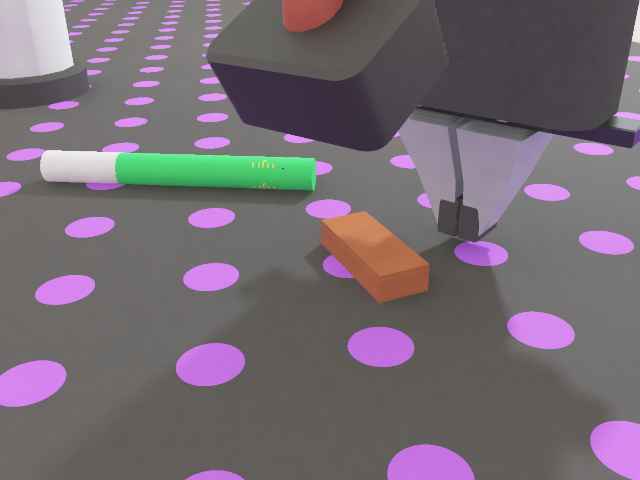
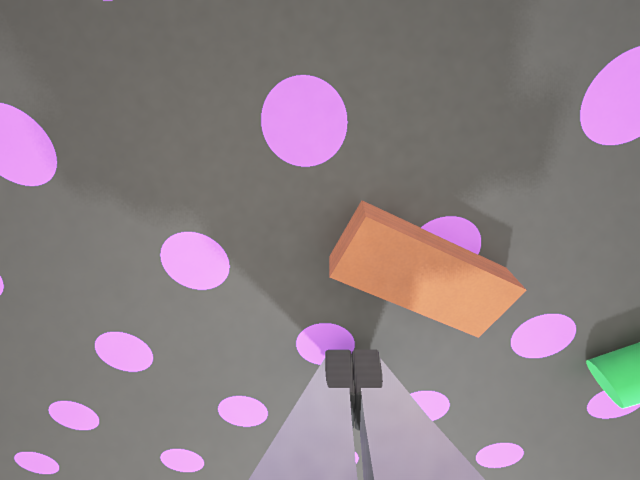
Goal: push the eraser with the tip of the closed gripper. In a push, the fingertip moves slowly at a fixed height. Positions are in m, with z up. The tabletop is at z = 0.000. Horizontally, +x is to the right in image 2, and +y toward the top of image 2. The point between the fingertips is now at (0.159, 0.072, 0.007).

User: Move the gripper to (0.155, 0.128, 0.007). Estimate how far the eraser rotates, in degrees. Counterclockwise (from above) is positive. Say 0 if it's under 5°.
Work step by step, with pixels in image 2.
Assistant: The push goes from (351, 367) to (347, 226).
In image 2, it goes mostly up.
The center of mass is at (423, 272).
The push's line passes left of the center of mass.
Pushing up, left of the center of mass, turns it clockwise.
Answer: -40

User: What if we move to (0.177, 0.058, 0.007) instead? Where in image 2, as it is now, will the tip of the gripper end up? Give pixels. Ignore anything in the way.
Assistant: (398, 394)

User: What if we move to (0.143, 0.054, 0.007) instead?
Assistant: (308, 399)
